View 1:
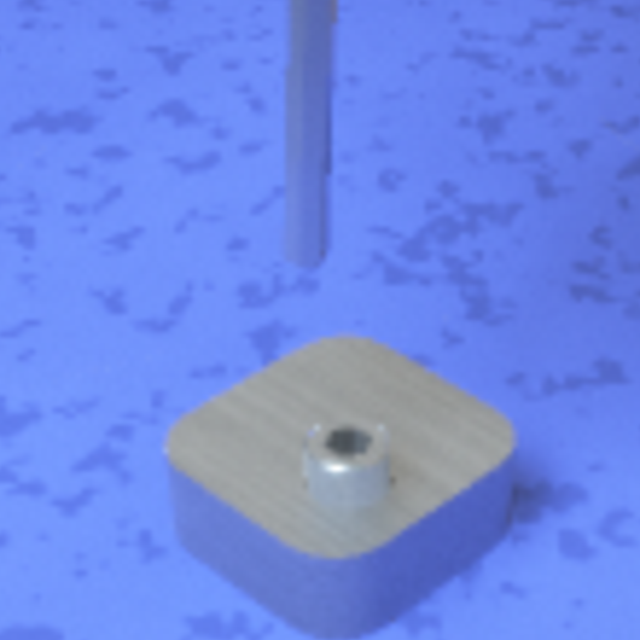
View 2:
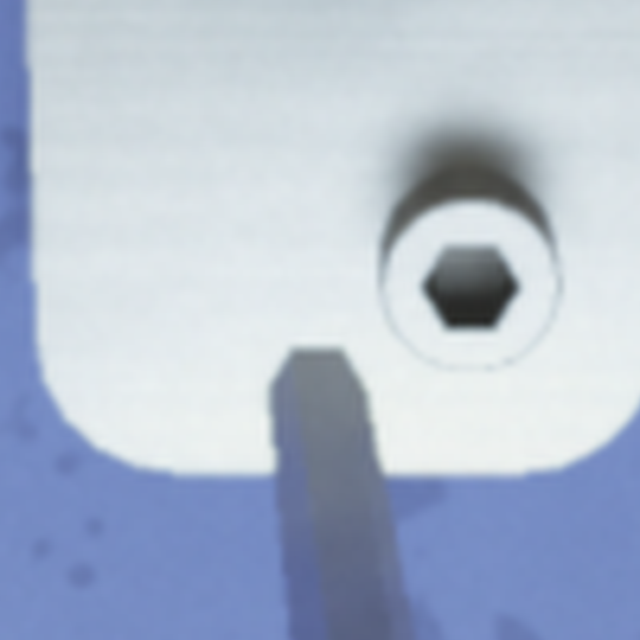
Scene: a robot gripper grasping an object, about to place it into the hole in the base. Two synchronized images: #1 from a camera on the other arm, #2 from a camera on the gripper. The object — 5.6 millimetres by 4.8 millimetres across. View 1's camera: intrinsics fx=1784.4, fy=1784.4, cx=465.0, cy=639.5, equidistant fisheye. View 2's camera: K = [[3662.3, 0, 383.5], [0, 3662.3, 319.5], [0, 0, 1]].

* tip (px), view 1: (305, 257)
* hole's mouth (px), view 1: (348, 441)
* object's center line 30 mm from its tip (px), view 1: (311, 45)
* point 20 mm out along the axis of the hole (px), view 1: (345, 314)
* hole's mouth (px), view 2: (470, 287)
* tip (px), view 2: (316, 385)
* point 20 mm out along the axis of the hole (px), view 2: (478, 394)
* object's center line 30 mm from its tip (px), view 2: (345, 590)
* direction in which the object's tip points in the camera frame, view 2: [-0.06, -0.30, 0.95]
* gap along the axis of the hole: 23.4 mm
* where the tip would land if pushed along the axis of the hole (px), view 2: (323, 260)
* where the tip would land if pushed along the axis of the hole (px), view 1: (310, 406)

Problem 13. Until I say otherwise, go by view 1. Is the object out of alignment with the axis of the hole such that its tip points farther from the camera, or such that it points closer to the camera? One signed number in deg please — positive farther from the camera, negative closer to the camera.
2

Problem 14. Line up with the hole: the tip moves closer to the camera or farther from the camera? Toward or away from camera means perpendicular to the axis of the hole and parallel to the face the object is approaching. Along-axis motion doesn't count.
closer

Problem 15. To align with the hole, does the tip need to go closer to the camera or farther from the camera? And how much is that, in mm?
closer, 7.6 mm

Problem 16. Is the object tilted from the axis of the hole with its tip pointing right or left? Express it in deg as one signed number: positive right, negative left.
-3

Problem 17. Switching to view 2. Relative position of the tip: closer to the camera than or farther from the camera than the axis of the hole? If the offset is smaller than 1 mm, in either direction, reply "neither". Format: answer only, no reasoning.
closer

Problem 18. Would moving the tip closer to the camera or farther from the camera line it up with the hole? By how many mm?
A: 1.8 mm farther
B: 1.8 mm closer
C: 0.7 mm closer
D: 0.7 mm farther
A
